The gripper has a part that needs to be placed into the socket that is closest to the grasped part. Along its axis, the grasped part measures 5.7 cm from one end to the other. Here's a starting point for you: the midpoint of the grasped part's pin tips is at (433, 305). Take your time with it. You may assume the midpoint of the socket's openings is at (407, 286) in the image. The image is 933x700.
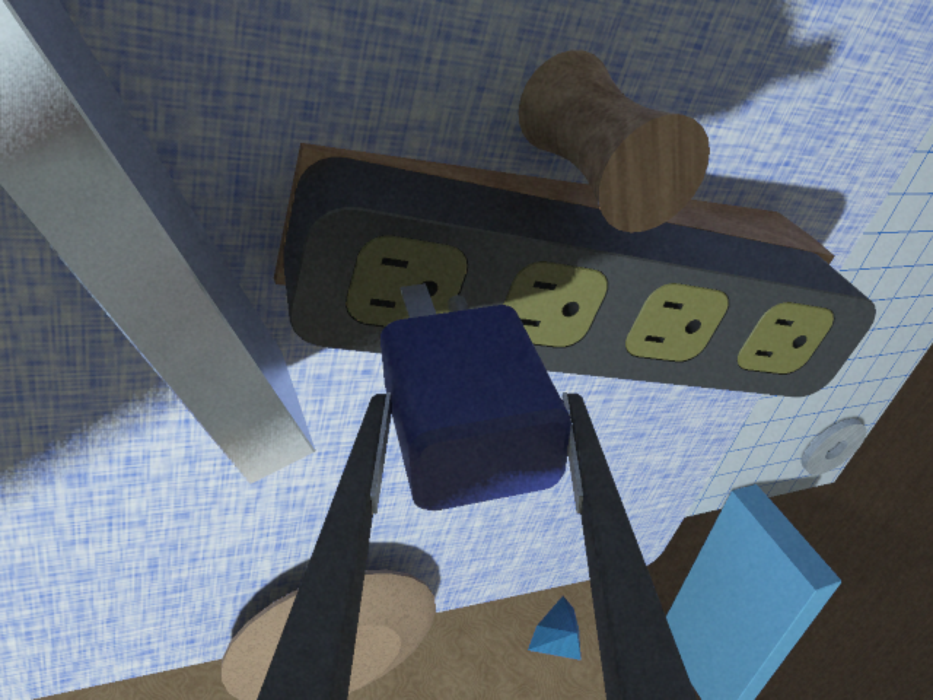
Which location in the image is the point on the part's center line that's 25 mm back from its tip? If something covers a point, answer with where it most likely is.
(456, 365)

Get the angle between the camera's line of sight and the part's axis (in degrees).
36

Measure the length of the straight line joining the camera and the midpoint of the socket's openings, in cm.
20.0 cm

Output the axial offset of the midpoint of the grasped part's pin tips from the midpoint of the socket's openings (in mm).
10.2

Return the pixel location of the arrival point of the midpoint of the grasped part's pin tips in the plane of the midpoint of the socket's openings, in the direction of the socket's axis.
(425, 283)

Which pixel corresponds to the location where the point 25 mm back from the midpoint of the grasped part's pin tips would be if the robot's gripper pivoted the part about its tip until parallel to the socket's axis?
(456, 365)

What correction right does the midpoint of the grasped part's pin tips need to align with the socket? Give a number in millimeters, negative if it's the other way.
-4.8

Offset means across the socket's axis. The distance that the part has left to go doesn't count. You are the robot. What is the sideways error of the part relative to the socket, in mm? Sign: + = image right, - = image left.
+4.8 mm

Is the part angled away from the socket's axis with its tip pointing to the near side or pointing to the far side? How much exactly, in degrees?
0°

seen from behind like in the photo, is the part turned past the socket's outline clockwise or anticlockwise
anticlockwise

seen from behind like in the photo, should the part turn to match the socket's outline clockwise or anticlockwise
clockwise
